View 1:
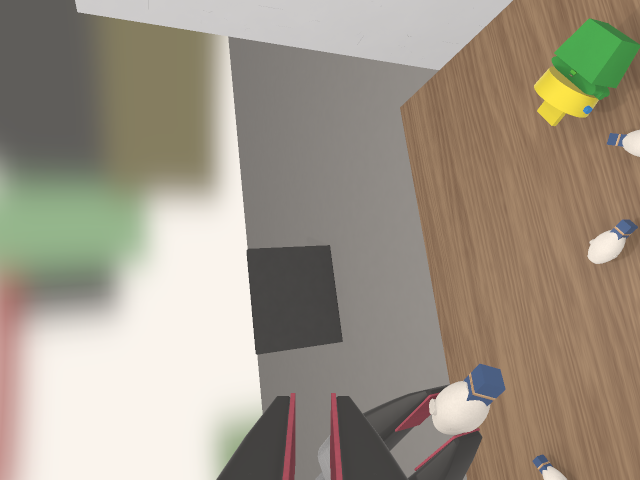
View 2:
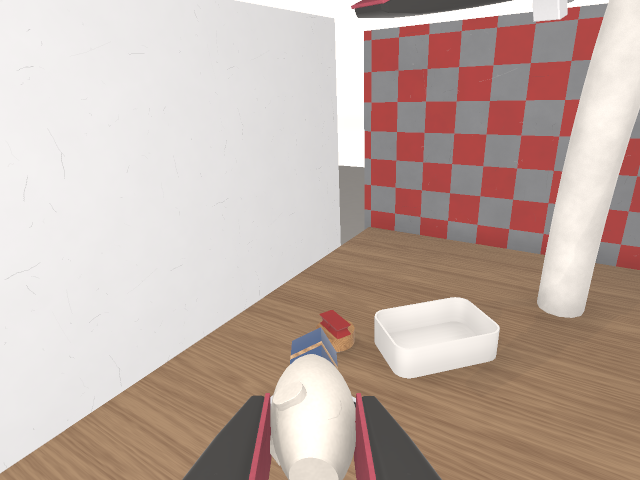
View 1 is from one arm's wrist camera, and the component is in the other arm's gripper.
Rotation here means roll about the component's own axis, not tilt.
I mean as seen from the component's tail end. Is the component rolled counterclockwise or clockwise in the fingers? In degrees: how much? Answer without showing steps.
counterclockwise, 29°
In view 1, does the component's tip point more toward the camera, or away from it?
toward
